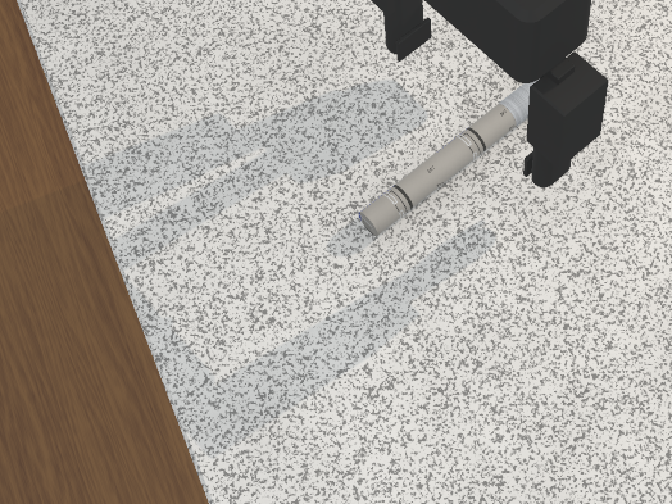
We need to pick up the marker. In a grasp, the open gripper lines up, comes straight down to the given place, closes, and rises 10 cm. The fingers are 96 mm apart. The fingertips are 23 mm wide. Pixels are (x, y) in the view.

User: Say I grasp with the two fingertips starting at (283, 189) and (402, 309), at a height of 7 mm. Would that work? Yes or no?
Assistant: No
